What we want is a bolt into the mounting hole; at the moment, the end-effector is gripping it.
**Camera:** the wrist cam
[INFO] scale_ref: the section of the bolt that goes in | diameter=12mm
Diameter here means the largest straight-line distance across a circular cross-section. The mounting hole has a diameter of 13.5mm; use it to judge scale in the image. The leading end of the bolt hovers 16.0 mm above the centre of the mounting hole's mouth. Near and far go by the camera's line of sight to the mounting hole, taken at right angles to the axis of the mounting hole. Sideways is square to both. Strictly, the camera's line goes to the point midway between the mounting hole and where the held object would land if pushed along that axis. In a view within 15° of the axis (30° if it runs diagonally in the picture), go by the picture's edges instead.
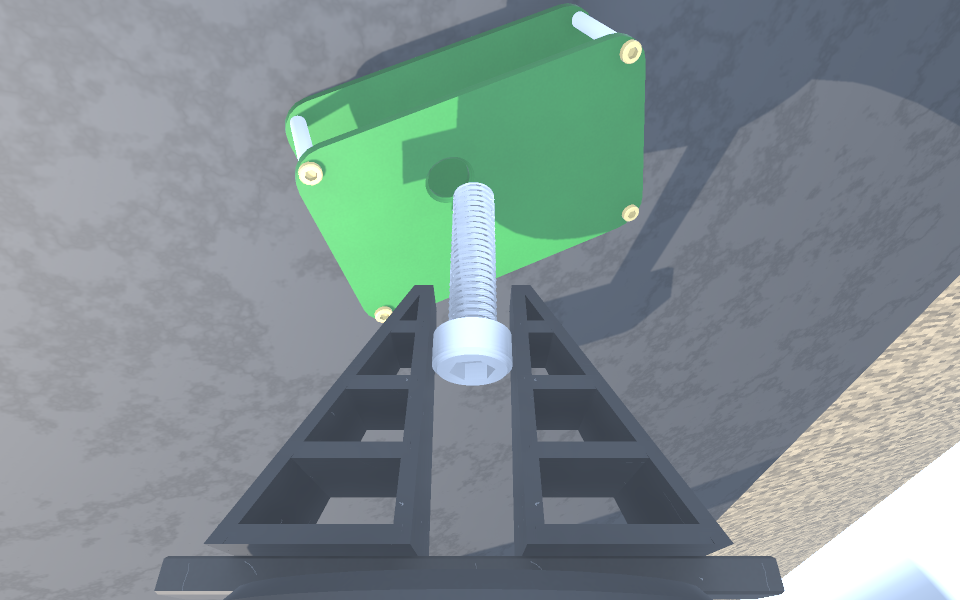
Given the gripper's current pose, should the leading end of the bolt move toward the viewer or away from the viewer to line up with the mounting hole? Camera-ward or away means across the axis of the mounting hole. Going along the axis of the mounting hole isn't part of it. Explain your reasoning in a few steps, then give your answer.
Leading end at (473, 196), mounting hole at (450, 180)
Gap along the axis ≈ 16.0 mm
Pushed straight in, it lands at (456, 169)
Its miss has a component of 5.8 px toward the viewer
Scale that way ≈ 2.76 px/mm
Offset = 5.8 / 2.76 = 2.1 mm
Final answer: away

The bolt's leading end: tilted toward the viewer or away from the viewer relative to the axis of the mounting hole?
toward

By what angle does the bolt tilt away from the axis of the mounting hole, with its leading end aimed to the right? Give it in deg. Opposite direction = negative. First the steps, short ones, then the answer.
Leading end at (473, 196)
50 mm back along its center line: (472, 351)
If it were straight, that would be at (548, 312)
The difference has a component of 86.7 px to the left
At about 4.39 px/mm, that's 86.7 / 4.39 = 19.7 mm
Its rear end leans asin(19.7 / 50) = 23° that way, so its leading end points to the right
Final answer: 23

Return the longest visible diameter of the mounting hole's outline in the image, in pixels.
44 px

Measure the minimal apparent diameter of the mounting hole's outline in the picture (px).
37 px

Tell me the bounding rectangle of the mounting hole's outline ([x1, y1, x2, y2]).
[429, 160, 470, 199]

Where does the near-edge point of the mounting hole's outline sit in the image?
(440, 164)

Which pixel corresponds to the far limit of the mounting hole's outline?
(459, 195)

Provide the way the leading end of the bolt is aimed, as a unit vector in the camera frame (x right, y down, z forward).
[0.00, -0.83, 0.55]

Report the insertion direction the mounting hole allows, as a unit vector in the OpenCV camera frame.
[-0.34, -0.65, 0.68]

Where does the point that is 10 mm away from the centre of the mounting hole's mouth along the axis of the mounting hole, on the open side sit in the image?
(460, 197)

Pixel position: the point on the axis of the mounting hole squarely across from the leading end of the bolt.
(466, 207)
